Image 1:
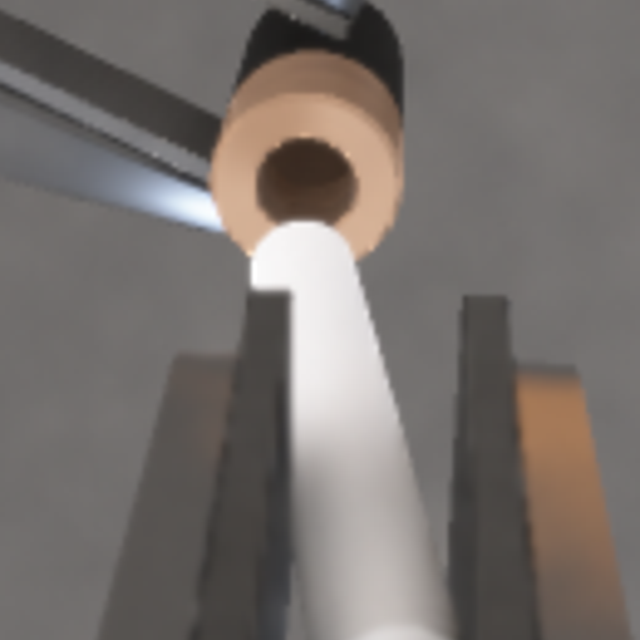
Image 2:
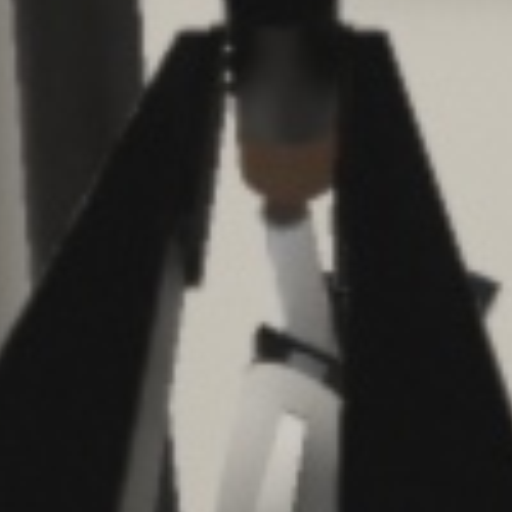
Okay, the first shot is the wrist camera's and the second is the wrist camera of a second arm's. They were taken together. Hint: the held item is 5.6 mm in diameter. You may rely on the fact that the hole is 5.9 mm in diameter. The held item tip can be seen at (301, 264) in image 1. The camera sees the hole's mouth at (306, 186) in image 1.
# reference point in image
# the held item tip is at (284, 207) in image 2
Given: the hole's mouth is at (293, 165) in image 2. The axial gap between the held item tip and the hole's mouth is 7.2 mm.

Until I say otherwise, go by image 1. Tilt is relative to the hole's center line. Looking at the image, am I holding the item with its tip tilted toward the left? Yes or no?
Yes

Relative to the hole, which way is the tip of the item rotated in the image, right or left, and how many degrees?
Left, 8 degrees

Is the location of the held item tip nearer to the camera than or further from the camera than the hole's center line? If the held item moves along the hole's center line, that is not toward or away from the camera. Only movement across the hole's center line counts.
Further

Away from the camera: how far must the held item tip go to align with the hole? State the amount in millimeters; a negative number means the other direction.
-1.7
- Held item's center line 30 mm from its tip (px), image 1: (370, 585)
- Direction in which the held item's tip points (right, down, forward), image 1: [-0.14, -0.30, 0.94]
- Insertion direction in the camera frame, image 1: [0.01, -0.29, 0.96]
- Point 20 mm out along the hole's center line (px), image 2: (303, 291)
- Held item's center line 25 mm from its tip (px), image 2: (309, 329)
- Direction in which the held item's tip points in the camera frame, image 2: [-0.06, -0.69, -0.72]
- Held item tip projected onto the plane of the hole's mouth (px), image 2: (280, 159)
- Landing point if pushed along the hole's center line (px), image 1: (308, 214)
